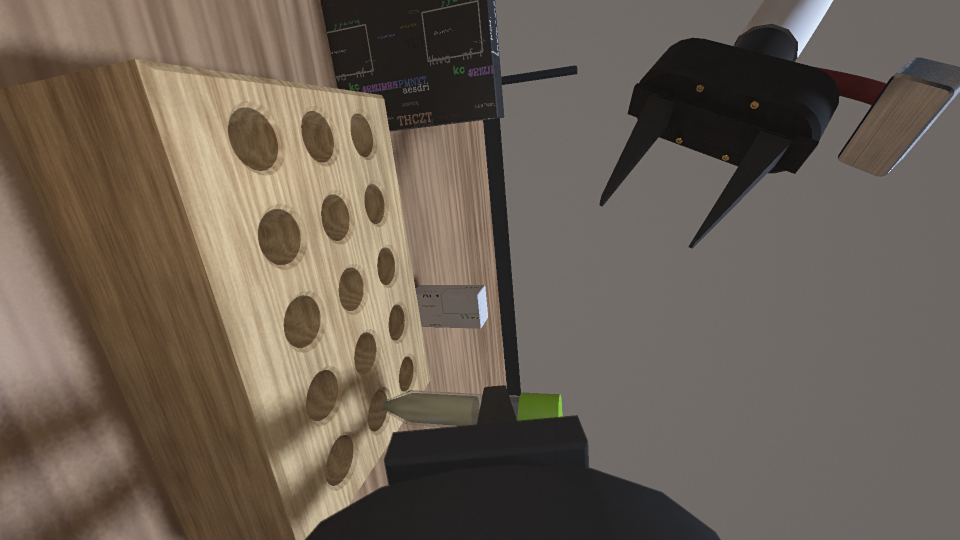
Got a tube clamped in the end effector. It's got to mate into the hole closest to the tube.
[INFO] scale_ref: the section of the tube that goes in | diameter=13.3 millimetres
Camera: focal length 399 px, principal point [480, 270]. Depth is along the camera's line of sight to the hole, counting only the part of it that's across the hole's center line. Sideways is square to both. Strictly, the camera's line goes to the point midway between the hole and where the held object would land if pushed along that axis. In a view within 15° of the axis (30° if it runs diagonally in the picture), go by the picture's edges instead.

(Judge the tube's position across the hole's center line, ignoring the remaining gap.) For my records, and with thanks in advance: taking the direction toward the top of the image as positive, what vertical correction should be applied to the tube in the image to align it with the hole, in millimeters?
-2.1 mm
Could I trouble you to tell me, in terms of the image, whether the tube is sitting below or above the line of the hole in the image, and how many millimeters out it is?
Above, 2.1 mm
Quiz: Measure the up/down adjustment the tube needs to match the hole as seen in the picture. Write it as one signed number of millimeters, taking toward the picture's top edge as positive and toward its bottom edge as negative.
-2.1 mm
